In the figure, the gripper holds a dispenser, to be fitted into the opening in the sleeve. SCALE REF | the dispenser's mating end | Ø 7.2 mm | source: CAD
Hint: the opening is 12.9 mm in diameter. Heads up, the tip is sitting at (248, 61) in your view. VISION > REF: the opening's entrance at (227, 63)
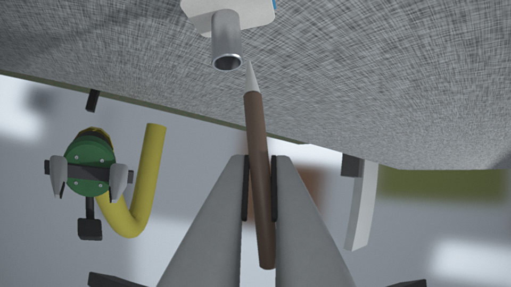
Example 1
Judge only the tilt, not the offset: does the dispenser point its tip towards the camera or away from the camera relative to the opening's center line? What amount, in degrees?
0°
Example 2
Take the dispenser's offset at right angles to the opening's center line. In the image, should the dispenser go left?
Yes
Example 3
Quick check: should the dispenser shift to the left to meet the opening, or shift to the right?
It should shift to the left.
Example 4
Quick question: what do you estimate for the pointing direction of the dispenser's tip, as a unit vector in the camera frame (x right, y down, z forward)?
[-0.09, -0.98, 0.19]
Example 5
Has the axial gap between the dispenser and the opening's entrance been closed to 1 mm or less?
Yes
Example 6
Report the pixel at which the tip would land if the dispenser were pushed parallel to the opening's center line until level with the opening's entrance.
(248, 61)
